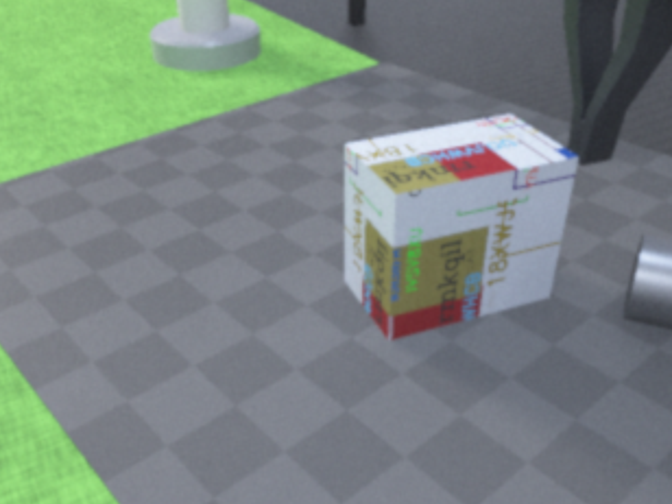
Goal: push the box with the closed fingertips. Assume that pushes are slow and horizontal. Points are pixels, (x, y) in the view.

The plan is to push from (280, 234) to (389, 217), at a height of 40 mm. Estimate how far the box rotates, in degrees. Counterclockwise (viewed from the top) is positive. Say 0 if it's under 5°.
0
